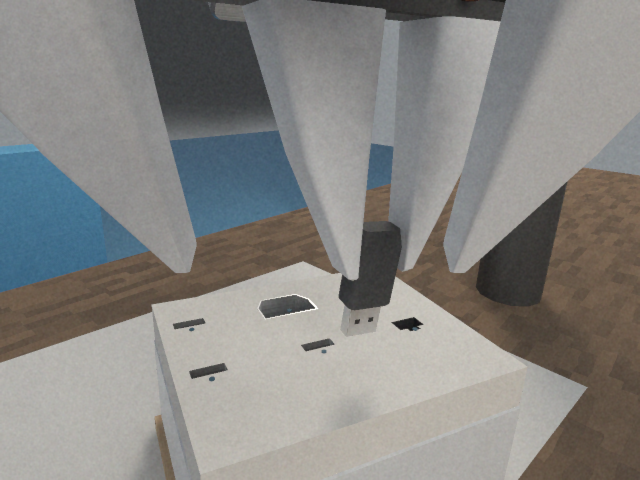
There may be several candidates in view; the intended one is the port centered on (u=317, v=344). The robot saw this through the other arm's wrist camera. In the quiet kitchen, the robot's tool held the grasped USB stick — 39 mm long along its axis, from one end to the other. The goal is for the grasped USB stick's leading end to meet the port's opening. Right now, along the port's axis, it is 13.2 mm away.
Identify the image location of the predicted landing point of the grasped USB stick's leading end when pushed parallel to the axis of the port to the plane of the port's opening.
(355, 363)
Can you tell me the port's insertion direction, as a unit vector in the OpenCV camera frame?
[-0.04, 0.94, 0.34]
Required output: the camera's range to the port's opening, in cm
17.8 cm
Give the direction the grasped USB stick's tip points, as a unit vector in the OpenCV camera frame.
[-0.13, 0.91, 0.39]
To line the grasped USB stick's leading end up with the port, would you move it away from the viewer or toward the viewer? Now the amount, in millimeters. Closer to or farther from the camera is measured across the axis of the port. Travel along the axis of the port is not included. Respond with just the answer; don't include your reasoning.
10.3 mm away
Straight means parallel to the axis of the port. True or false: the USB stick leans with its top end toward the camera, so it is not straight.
True
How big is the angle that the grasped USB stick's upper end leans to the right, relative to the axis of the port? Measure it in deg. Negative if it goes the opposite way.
6
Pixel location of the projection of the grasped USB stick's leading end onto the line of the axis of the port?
(319, 313)
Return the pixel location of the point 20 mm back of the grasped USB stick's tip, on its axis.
(367, 280)
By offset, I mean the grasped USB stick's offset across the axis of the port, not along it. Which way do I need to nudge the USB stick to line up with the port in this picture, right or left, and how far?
Left, 14.1 mm
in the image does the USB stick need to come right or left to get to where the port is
left
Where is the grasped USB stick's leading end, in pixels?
(357, 331)
